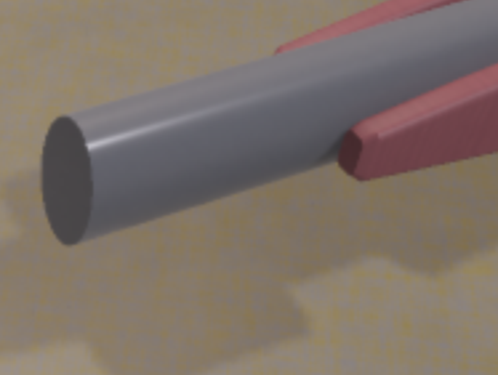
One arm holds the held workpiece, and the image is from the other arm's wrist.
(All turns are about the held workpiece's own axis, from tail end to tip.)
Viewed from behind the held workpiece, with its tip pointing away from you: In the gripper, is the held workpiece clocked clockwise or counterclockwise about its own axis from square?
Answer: Counterclockwise

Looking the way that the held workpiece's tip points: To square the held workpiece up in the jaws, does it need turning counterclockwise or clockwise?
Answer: Clockwise
